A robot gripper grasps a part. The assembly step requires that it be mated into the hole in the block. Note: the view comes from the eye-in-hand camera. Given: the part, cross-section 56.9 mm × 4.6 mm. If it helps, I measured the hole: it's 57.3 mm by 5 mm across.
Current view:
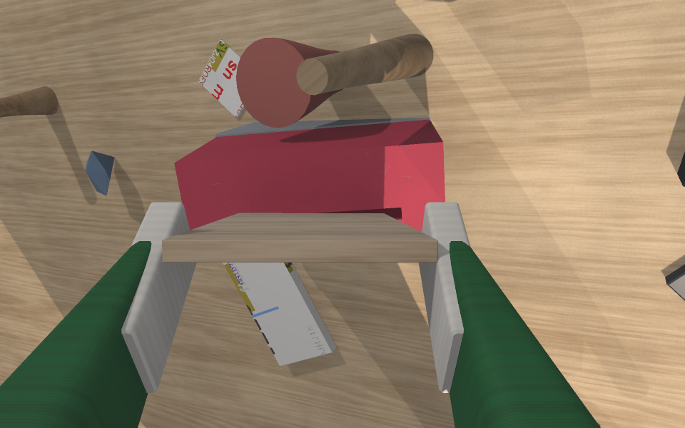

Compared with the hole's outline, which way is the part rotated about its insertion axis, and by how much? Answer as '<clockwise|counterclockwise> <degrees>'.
clockwise 5.3
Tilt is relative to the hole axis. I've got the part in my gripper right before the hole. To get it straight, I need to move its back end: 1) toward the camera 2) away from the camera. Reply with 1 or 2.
2
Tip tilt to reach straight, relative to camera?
16.4° toward the camera.
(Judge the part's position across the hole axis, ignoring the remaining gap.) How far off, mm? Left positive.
6.8 mm
